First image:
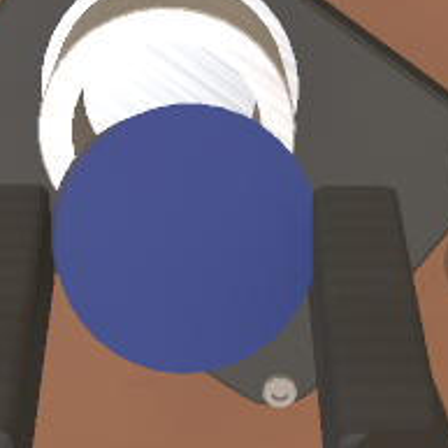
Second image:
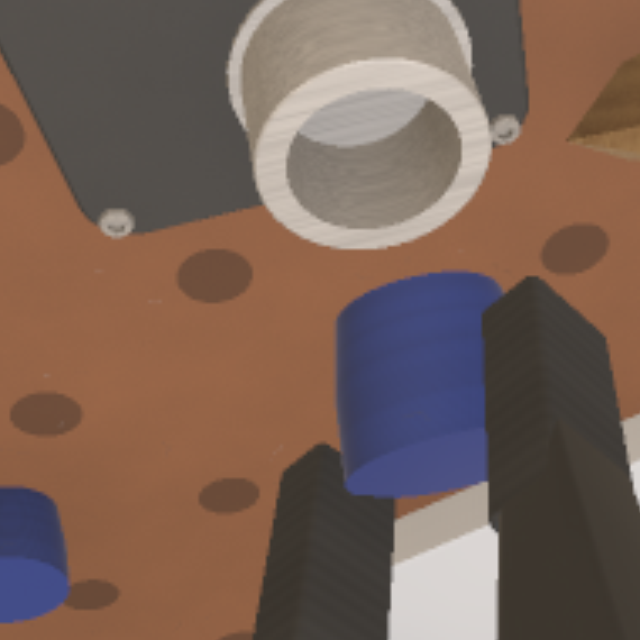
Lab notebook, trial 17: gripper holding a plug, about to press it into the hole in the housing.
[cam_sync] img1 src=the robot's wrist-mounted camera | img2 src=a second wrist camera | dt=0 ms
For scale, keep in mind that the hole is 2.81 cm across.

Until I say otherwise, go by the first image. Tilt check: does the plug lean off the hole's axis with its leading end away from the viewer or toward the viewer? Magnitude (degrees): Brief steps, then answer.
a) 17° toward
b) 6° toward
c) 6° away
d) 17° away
Leading end at (150, 221)
20 mm back along its center line: (185, 236)
If it were straight, that would be at (144, 287)
The difference has a component of 48.8 px toward the viewer
At about 8.42 px/mm, that's 48.8 / 8.42 = 5.8 mm
Its rear end leans asin(5.8 / 20) = 17° that way, so its leading end points away from the viewer
So: d

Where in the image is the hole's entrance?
(166, 133)

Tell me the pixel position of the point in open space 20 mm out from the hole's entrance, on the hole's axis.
(163, 178)

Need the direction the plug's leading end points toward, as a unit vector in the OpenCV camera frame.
[-0.21, -0.03, 0.98]

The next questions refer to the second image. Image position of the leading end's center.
(419, 309)

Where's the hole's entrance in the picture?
(375, 162)

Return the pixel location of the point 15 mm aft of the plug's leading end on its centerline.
(442, 411)

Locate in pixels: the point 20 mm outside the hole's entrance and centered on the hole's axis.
(397, 248)

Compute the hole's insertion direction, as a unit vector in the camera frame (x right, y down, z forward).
[-0.20, -0.73, 0.65]

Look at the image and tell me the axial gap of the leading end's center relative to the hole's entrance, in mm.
33.9

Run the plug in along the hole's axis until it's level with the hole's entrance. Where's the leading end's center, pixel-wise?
(377, 155)

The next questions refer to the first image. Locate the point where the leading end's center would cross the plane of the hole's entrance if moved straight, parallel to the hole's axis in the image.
(157, 137)
